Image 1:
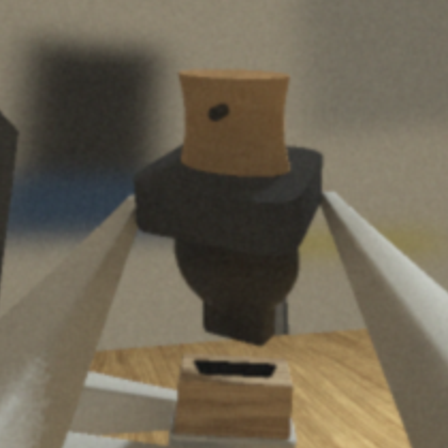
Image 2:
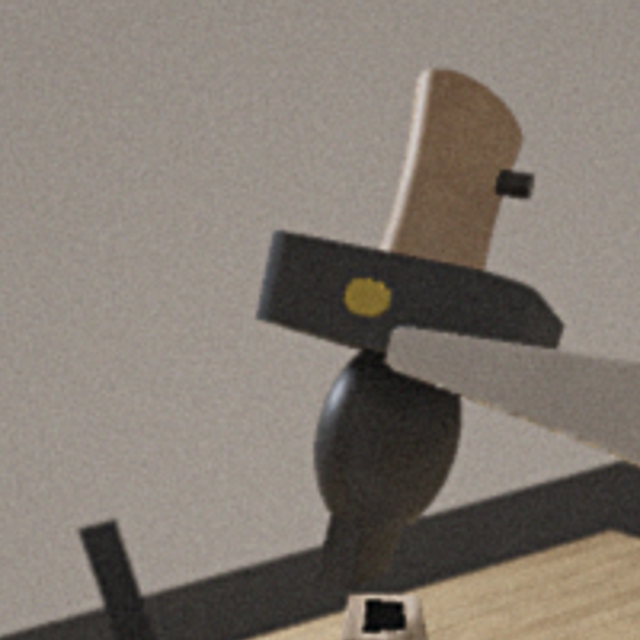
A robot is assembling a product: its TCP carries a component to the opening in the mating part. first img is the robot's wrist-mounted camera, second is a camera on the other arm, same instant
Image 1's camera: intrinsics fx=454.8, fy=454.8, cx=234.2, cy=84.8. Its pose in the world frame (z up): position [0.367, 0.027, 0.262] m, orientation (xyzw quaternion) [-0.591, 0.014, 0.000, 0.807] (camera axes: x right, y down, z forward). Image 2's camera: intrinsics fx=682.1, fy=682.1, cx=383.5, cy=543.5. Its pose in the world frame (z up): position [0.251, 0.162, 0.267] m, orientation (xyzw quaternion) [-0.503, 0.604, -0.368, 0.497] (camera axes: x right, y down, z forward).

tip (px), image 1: [236, 332]
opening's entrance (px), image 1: [235, 368]
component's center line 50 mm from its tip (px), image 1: [233, 168]
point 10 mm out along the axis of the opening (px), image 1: [237, 331]
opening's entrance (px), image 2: [384, 614]
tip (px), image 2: [356, 575]
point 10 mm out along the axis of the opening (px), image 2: [385, 560]
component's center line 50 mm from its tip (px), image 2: [428, 290]
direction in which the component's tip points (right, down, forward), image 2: [-0.25, 0.94, 0.24]
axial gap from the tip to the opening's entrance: 7.3 mm
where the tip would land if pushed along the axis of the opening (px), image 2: [356, 614]
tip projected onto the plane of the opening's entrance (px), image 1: [234, 358]
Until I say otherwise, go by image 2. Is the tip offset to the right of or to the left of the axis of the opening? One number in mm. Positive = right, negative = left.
-5.2
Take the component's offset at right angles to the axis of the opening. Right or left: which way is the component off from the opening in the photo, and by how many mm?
Left, 5.2 mm
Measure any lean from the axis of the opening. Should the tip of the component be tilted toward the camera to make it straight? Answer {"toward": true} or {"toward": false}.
{"toward": true}
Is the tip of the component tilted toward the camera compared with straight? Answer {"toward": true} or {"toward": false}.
{"toward": false}
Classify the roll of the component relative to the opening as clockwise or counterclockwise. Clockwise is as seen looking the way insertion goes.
clockwise
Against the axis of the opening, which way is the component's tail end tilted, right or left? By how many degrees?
right, 14°
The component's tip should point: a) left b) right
b
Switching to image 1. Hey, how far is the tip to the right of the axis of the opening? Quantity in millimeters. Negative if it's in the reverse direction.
-0.3
